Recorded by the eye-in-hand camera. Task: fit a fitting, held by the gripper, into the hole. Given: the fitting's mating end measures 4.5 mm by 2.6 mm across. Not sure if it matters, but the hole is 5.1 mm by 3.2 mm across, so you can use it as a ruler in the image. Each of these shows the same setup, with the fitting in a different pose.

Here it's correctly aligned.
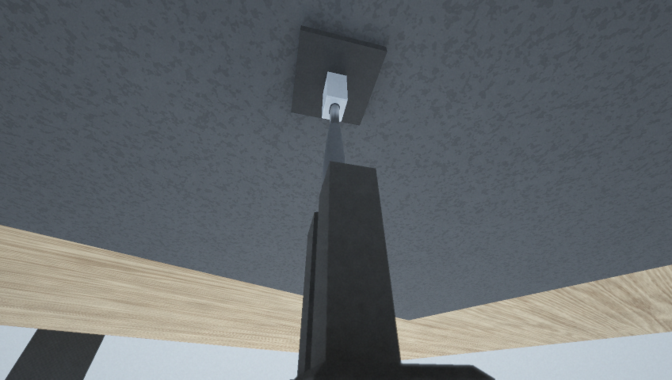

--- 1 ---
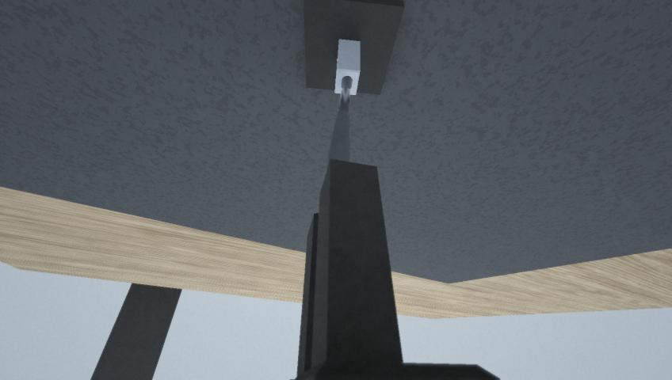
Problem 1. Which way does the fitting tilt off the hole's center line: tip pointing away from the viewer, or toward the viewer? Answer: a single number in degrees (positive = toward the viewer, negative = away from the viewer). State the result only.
1

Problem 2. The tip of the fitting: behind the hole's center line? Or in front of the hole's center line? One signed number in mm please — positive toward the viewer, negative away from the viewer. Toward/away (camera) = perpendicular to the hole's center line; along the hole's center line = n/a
-2.0

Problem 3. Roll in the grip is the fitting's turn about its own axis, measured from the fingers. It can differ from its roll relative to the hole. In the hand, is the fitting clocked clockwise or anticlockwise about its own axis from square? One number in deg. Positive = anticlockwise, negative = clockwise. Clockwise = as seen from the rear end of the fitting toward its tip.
0

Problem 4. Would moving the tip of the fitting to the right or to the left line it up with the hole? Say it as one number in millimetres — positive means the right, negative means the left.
0.4

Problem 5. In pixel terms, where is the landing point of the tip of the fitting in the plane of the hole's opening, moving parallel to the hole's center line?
[345, 88]

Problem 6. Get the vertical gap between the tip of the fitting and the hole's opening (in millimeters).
2.0

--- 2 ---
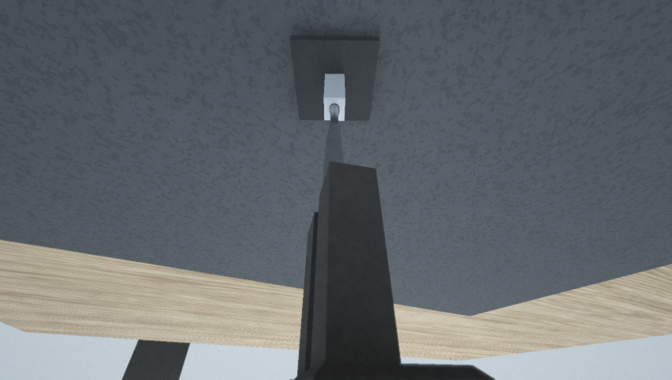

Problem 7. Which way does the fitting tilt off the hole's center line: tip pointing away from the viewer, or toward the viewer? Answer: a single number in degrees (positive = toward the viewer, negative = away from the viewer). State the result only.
0

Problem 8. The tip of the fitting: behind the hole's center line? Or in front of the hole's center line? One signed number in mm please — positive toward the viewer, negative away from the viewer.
0.2

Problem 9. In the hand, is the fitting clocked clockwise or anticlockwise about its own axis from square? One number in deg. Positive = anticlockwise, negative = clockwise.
12

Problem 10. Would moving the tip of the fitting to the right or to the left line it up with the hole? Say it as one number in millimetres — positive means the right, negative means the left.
0.0

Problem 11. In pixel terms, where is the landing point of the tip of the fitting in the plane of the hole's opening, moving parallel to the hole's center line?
[334, 109]

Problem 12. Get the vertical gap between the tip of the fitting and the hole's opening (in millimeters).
0.2

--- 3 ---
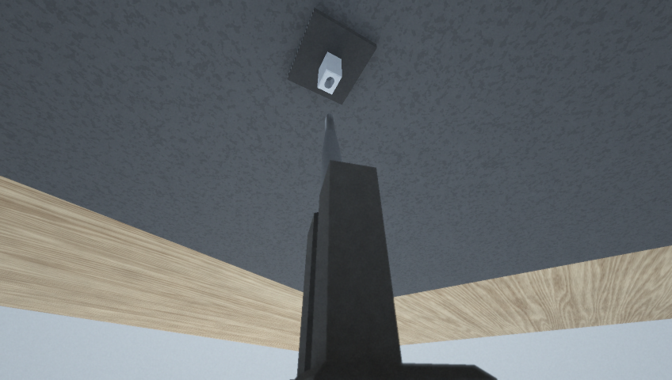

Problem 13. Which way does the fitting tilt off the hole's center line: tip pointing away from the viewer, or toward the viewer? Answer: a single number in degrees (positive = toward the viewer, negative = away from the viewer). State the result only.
-5

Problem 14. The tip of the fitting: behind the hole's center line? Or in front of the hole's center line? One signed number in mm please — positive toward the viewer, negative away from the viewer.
1.3

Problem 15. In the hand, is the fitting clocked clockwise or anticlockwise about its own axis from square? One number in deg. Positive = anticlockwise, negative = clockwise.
-3

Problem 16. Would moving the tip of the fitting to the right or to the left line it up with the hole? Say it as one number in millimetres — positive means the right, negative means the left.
-0.3

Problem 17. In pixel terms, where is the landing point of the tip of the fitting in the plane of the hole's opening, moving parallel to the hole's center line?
[330, 79]

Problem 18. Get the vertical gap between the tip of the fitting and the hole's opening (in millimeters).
25.1

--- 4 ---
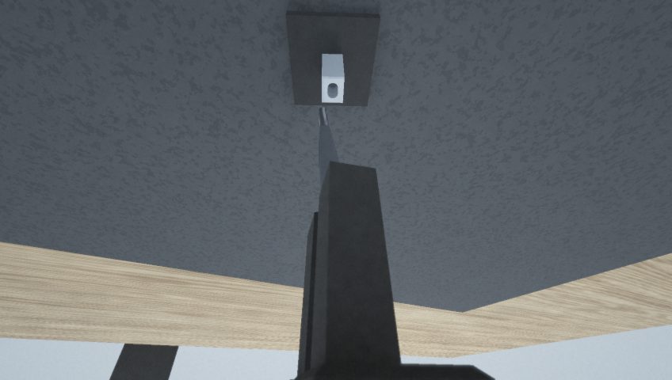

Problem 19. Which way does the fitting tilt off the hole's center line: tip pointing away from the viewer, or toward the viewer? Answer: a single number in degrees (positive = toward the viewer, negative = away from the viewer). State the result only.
-1

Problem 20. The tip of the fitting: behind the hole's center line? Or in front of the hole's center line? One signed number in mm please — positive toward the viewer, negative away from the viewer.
-7.0

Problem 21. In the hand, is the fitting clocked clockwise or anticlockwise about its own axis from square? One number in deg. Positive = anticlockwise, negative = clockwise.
10

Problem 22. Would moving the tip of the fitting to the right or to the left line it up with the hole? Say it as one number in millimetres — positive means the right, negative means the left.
3.2

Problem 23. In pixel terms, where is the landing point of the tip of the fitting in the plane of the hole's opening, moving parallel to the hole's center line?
[322, 110]

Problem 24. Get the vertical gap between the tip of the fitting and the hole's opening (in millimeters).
1.3

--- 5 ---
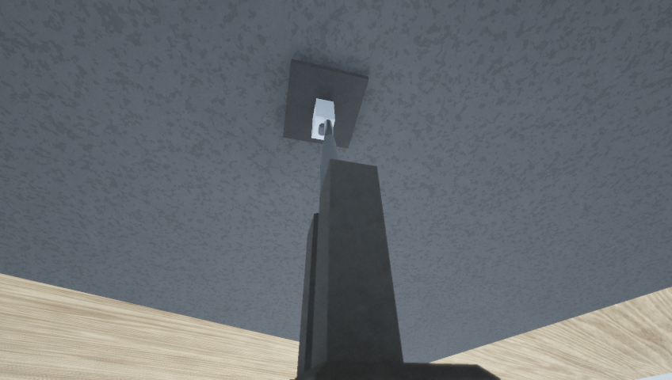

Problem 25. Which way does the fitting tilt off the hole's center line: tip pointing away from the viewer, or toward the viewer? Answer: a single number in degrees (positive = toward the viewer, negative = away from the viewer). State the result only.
1

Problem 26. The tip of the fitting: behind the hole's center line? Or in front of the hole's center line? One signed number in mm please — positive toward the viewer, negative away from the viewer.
2.4

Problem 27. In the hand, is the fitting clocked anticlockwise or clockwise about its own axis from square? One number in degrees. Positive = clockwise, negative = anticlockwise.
-28

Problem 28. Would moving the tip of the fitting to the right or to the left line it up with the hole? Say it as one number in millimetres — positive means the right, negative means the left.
-1.9

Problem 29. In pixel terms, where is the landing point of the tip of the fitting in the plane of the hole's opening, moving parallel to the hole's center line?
[328, 123]

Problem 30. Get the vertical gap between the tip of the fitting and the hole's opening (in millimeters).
1.4

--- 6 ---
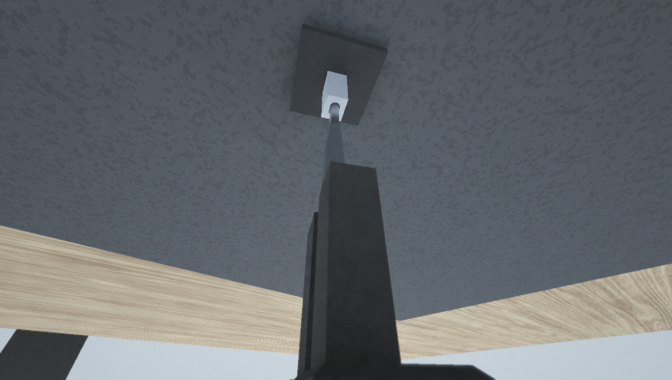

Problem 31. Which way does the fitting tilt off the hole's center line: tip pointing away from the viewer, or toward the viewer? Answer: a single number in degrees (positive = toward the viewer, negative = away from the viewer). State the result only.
0

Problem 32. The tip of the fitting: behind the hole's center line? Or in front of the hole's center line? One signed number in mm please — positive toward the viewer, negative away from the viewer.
-0.2

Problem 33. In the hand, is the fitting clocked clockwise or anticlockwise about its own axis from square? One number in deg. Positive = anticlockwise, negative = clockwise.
-2

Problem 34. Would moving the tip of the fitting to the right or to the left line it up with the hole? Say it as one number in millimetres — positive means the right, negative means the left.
0.0

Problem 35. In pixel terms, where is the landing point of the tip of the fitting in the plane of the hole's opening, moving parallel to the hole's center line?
[334, 109]

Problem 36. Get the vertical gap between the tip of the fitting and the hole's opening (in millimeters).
0.2

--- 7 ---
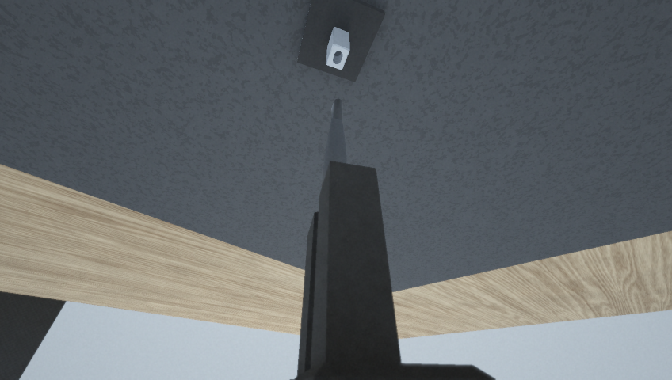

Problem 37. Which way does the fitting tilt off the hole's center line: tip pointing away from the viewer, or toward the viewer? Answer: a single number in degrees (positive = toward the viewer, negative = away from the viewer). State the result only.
2

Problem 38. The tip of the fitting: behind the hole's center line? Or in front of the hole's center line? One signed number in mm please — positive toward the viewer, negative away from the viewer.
-0.1

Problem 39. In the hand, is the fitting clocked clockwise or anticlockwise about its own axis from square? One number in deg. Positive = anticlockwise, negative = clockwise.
-8

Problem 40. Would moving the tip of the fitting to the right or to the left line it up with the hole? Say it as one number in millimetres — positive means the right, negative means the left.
0.0

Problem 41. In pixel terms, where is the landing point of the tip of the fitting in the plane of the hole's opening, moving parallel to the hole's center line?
[337, 57]

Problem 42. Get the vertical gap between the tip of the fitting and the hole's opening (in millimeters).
29.6
